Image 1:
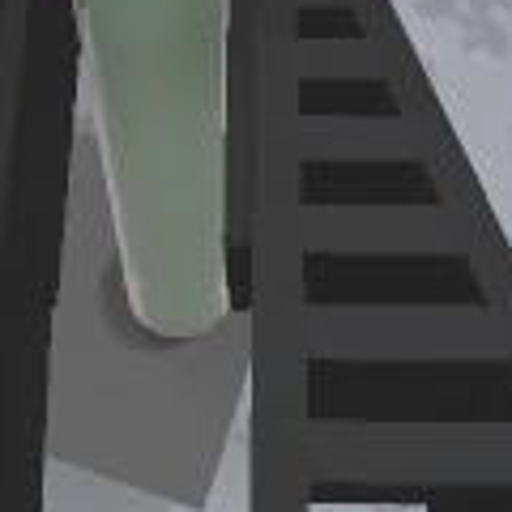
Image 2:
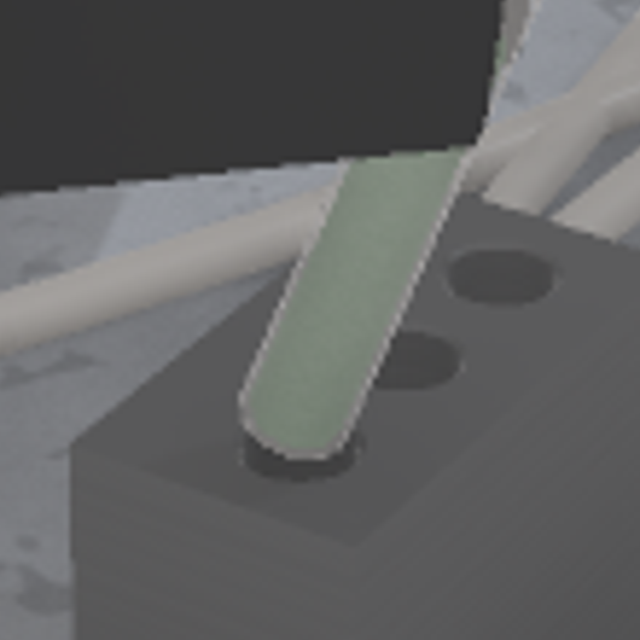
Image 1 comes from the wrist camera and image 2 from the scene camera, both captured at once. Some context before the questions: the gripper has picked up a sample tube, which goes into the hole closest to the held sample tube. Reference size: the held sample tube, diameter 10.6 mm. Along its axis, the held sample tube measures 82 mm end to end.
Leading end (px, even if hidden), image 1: [180, 290]
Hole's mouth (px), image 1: [156, 292]
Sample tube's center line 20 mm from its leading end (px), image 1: [171, 188]
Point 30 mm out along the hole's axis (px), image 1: [121, 258]
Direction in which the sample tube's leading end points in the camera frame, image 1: [-0.01, 0.63, 0.78]
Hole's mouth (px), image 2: [299, 445]
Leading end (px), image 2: [289, 425]
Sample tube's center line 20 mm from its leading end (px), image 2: [361, 260]
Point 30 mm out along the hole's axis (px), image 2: [298, 163]
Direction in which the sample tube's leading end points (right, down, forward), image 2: [-0.32, 0.84, 0.44]
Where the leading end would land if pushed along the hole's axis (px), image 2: [290, 461]
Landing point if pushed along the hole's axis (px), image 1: [183, 293]

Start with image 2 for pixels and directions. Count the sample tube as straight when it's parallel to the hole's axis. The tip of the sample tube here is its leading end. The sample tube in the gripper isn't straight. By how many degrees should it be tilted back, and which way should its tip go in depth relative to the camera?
6.1°, tip toward the camera

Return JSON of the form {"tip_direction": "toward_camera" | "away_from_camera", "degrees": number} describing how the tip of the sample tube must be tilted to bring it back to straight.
{"tip_direction": "toward_camera", "degrees": 6.1}

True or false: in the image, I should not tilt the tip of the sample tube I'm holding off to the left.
True

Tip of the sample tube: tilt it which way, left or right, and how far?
19.4° to the right

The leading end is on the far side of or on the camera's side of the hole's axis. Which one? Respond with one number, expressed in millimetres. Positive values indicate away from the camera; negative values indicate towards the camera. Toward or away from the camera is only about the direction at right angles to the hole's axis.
-2.7

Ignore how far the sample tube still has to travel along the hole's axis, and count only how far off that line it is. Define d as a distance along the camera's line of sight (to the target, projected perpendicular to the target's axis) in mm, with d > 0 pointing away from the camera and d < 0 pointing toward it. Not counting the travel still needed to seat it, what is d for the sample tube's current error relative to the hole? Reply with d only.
-2.7

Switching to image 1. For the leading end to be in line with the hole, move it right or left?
Left
